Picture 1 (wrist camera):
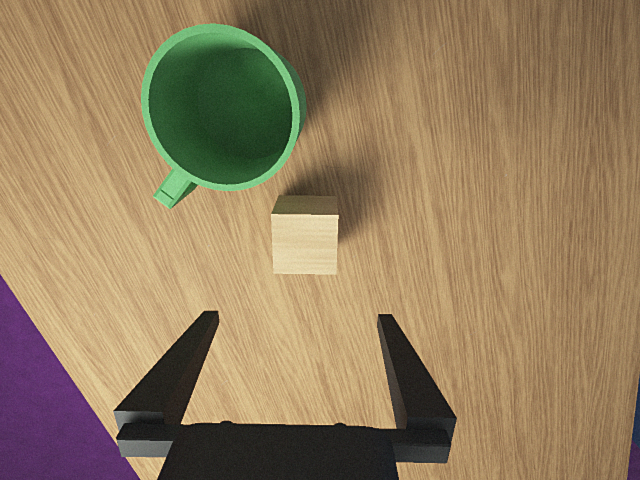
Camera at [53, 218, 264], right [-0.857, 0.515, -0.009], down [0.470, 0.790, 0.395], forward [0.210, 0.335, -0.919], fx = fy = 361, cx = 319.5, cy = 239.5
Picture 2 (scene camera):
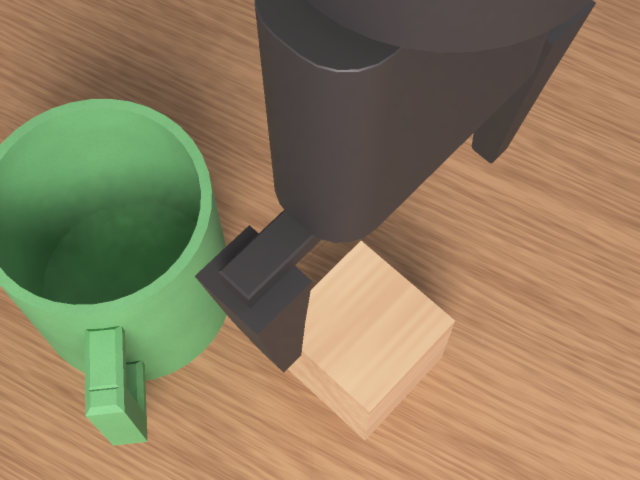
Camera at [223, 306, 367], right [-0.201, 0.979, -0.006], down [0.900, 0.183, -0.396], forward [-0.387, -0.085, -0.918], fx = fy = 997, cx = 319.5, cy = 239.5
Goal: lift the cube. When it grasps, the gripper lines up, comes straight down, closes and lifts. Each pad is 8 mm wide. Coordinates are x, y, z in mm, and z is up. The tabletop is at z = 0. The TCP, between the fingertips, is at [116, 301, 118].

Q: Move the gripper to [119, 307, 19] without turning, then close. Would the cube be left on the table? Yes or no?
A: No

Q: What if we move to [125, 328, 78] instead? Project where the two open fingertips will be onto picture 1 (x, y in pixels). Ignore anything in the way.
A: [250, 315] and [375, 318]

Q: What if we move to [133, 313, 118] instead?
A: [206, 346] and [358, 349]

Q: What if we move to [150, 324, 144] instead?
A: [175, 415] and [343, 419]

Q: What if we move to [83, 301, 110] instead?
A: [277, 277] and [436, 280]

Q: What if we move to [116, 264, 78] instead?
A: [196, 224] and [336, 227]

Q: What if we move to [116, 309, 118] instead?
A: [228, 327] and [384, 331]

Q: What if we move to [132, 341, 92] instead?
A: [248, 349] and [377, 352]

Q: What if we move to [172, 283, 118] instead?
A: [107, 336] and [260, 339]
